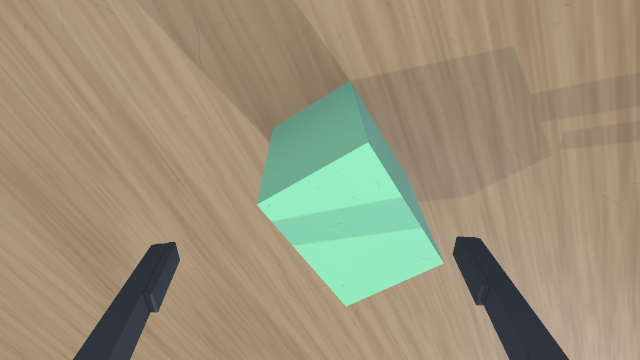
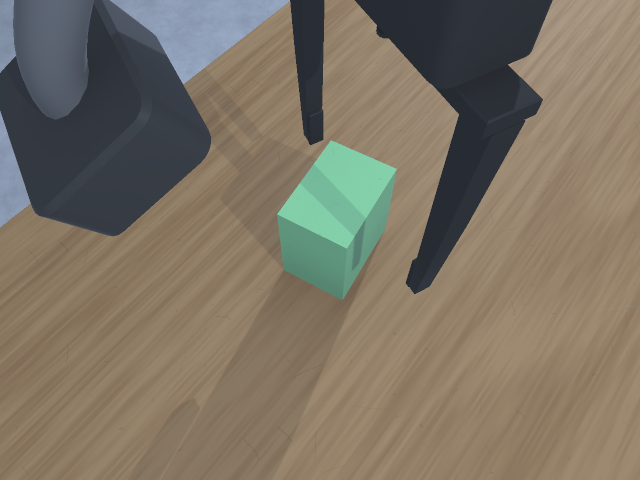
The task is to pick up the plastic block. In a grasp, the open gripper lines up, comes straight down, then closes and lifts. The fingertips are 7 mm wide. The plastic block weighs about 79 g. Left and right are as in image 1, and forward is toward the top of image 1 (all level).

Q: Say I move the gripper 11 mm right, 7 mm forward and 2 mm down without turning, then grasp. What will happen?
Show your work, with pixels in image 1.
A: Open fingertips: (214, 228) and (493, 222)
Their height above the table: 49 mm
Way in: clear.
The fingers overlap it by 3 mm from their tips.
Width at the pads: 44 mm
Once gripped, the pads press on it about 20° from head-on.
Weight: about 79 g
Center of mass: (348, 187), 1 mm horizontally from the middle of where it's gripped
The pads can hold that.
Answer: It's held firmly, and lifts cleanly.

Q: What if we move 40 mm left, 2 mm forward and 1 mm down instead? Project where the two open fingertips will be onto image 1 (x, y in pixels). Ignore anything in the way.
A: (39, 245) and (318, 239)

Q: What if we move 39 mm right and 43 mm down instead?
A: (309, 176) and (517, 172)

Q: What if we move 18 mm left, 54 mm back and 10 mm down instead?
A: (166, 340) and (375, 335)

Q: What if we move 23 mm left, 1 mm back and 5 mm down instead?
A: (107, 242) and (372, 237)

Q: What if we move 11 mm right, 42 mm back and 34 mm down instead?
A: (246, 271) and (437, 267)

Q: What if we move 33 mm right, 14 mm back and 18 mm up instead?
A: (287, 329) and (581, 322)

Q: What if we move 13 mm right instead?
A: (222, 250) and (497, 244)
